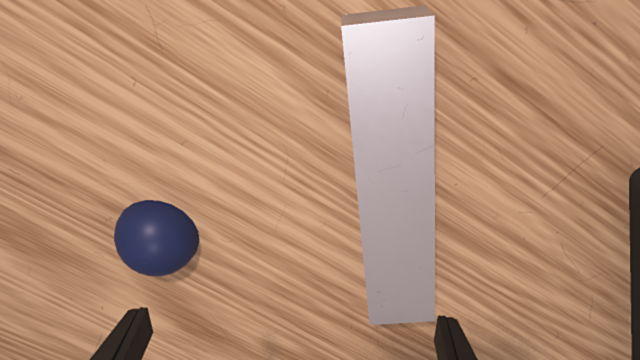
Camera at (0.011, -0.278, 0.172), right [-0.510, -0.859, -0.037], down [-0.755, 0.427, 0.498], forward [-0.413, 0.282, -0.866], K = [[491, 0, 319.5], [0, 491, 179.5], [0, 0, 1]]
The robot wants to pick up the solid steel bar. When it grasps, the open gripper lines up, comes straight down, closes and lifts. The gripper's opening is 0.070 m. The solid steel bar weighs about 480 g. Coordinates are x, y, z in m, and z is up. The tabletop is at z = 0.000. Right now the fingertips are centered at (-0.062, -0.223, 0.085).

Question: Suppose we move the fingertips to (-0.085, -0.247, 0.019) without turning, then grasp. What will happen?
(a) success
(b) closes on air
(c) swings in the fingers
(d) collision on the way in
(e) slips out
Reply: b
